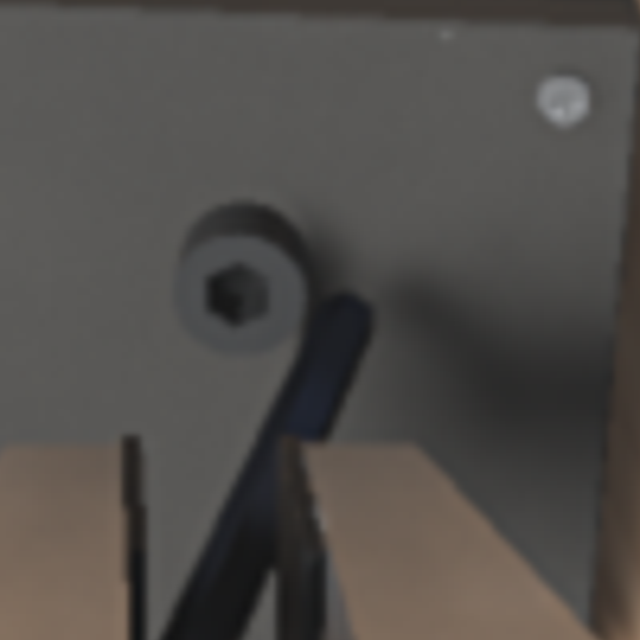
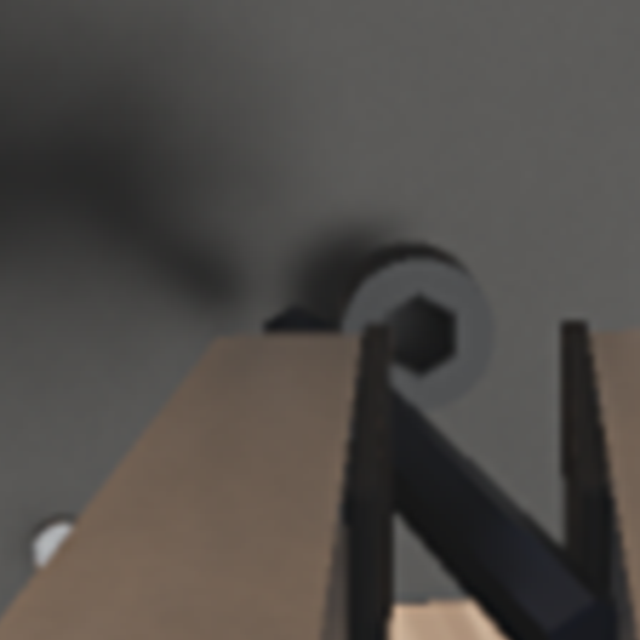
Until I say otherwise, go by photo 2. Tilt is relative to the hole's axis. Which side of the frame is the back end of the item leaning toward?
Right

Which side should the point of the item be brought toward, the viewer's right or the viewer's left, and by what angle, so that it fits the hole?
The viewer's right, 9°

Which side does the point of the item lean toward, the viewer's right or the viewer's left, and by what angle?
The viewer's left, 9°

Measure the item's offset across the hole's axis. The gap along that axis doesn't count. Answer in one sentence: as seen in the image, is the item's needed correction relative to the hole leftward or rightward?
Its needed correction is rightward.

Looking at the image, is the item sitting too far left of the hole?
Yes

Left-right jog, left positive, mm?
-8.4 mm
